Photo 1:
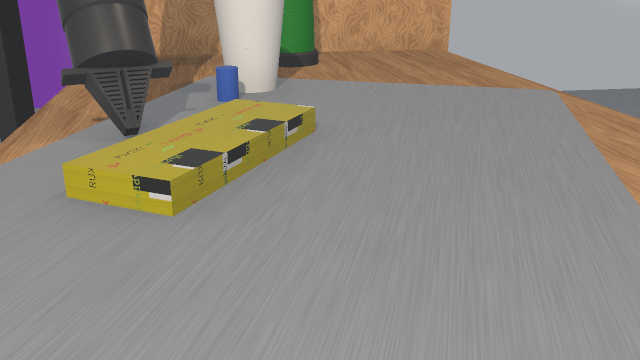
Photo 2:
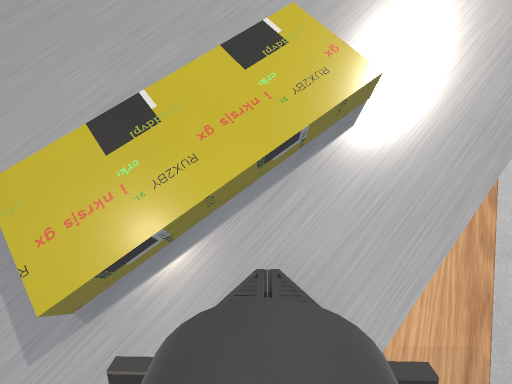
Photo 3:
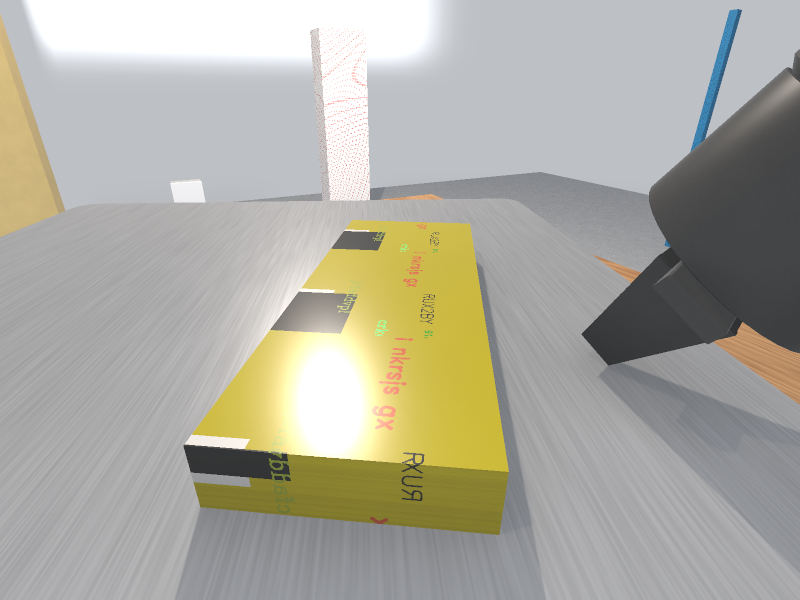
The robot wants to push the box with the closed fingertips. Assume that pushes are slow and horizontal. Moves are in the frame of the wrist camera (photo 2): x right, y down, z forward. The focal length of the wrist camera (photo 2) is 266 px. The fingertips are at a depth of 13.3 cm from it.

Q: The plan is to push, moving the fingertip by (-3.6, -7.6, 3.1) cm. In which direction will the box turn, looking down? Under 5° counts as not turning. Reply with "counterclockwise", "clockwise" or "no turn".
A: no turn

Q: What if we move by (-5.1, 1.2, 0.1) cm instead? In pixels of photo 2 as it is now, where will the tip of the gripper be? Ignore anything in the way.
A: (166, 305)
